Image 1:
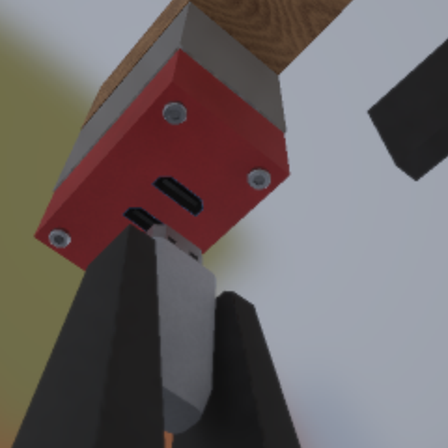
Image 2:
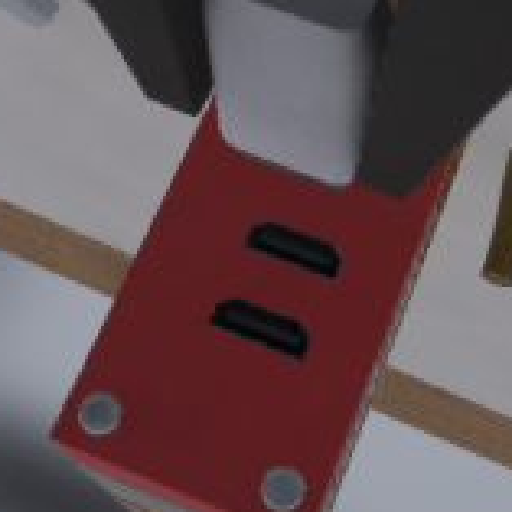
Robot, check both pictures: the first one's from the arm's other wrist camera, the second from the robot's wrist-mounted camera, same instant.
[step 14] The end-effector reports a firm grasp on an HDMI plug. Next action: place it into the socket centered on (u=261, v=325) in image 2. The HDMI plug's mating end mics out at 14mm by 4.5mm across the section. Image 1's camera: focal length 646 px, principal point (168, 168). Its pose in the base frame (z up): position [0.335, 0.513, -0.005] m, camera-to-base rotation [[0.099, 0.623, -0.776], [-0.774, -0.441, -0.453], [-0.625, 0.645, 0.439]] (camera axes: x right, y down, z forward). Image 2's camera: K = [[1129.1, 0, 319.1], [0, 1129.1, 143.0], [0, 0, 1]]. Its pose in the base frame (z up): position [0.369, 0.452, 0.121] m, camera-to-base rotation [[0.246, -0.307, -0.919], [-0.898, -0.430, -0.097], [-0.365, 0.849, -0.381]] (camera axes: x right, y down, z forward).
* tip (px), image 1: (177, 242)
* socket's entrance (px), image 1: (150, 224)
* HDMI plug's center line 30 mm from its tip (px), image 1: (164, 340)
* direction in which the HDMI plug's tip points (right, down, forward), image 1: [0.09, -0.50, 0.86]
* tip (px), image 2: (297, 160)
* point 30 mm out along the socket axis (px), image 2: (255, 262)
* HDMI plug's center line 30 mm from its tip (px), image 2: (298, 49)
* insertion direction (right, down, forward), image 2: [-0.02, 0.40, 0.92]
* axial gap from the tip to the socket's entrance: 25 mm
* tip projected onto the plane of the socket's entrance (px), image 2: (297, 226)
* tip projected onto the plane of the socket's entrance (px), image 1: (185, 184)
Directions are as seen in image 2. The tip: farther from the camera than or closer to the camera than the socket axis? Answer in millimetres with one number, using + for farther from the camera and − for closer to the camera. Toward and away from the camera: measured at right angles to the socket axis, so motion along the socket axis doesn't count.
15
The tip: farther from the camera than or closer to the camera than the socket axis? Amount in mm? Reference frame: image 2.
farther, 15 mm
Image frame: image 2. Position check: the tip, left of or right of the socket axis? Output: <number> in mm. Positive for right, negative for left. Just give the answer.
6
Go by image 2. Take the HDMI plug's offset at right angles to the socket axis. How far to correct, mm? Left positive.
6 mm
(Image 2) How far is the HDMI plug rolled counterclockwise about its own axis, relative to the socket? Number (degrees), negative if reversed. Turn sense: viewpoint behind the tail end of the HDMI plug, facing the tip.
0
